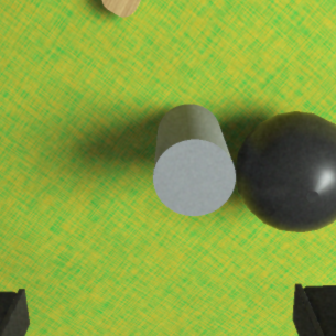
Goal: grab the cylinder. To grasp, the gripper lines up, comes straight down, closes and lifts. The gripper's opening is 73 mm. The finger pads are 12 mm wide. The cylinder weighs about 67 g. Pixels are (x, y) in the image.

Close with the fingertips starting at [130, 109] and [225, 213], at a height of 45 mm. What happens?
It's held firmly, and lifts cleanly.
